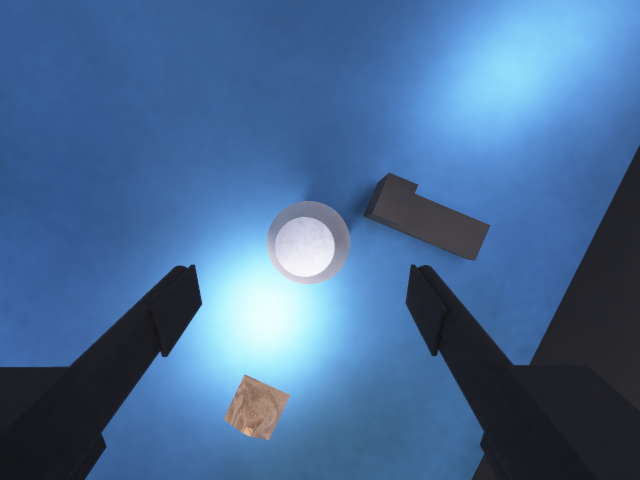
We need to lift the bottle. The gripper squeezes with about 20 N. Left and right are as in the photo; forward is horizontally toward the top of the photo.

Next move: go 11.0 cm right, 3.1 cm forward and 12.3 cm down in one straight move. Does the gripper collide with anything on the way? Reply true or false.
true
